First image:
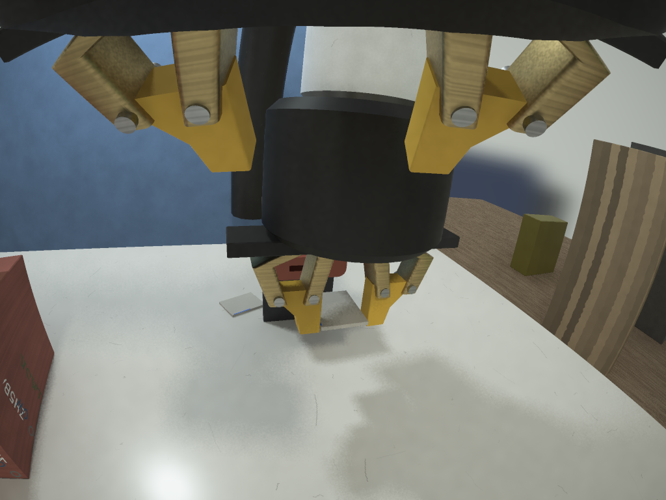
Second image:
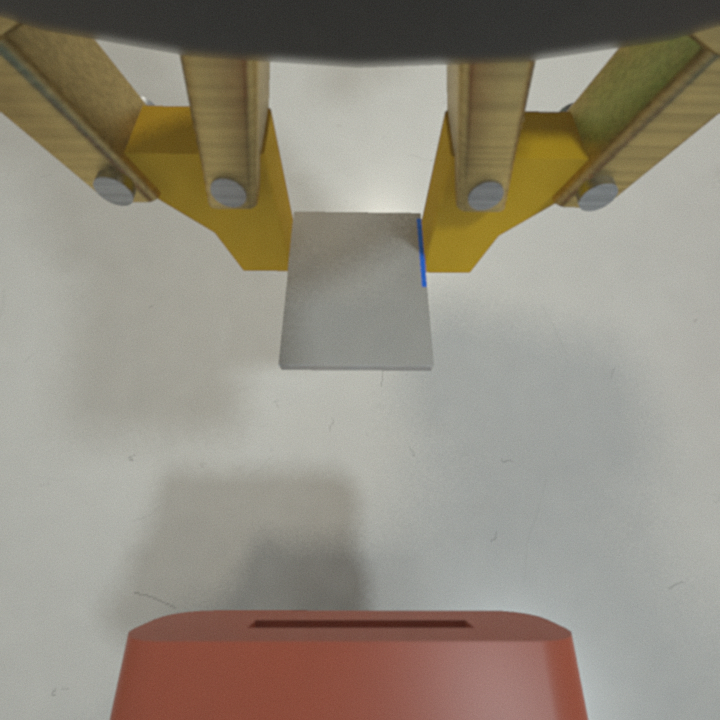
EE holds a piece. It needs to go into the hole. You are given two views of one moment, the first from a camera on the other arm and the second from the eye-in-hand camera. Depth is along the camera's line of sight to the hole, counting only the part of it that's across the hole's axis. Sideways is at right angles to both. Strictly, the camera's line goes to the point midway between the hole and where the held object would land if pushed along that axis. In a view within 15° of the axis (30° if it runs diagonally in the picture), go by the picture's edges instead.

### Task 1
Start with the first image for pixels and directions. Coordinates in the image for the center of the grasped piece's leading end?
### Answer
[325, 293]
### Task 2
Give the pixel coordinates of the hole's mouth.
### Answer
[309, 267]
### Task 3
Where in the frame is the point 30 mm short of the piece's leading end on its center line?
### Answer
[344, 324]
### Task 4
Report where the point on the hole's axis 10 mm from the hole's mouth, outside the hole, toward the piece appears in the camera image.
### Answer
[313, 274]
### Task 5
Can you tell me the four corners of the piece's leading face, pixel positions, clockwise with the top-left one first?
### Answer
[304, 293], [346, 290], [345, 293], [304, 297]
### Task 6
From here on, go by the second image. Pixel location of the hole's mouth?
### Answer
[361, 623]
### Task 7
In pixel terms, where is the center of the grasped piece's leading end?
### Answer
[356, 368]
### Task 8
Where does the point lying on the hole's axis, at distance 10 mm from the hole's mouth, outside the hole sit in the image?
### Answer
[361, 531]
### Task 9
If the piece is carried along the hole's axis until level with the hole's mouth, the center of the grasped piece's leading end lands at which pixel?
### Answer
[354, 623]
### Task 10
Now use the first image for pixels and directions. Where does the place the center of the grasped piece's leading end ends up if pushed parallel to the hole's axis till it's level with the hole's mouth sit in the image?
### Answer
[310, 268]
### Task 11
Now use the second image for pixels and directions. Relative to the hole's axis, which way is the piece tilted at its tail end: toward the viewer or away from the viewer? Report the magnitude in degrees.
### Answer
0°
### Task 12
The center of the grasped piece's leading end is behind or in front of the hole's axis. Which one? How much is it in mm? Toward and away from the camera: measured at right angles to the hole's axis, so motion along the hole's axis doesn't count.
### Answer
behind, 0.4 mm
